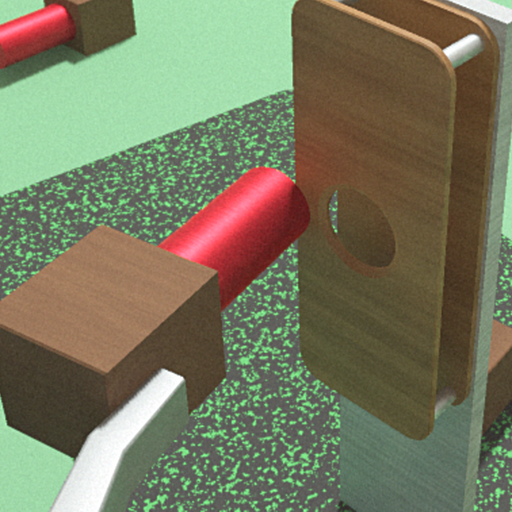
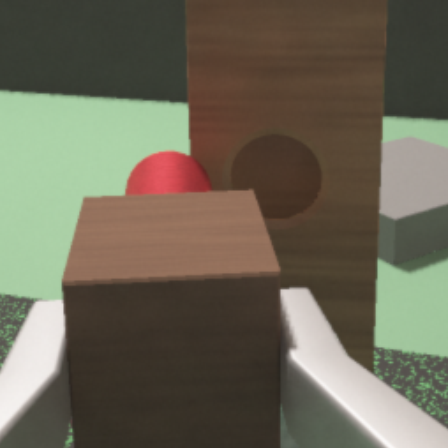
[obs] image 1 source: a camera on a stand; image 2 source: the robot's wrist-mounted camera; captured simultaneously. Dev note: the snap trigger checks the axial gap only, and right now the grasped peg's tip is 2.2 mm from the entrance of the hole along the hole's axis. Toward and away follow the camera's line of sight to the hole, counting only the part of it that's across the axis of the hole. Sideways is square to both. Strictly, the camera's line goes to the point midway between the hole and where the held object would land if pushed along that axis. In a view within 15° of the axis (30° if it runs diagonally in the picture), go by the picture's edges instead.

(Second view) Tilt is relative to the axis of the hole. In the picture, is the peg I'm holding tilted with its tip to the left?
Yes
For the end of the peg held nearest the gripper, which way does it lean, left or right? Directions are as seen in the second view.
right
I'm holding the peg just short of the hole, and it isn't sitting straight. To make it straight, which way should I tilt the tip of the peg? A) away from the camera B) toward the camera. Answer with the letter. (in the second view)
B
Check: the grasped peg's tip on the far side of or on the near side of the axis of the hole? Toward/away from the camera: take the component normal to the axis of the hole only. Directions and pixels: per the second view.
far side
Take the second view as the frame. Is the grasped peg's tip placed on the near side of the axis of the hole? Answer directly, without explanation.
no
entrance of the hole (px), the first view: (357, 231)
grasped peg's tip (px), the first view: (275, 202)
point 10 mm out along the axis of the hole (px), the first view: (331, 250)
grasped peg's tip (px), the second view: (168, 192)
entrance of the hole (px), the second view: (275, 179)
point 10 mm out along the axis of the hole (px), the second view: (274, 193)
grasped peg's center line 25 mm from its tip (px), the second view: (170, 230)
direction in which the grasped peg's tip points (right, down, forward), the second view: [-0.06, -0.25, 0.97]
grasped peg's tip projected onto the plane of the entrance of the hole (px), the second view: (170, 189)
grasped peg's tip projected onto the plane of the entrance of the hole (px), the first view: (280, 199)
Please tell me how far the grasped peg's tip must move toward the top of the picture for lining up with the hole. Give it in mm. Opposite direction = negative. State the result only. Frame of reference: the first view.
-18.8
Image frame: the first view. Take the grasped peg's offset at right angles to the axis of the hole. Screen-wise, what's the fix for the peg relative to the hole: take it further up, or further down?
Take it further down on the screen.
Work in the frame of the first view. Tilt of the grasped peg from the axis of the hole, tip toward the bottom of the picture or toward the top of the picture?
up
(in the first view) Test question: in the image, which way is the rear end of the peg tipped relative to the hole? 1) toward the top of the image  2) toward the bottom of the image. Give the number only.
2
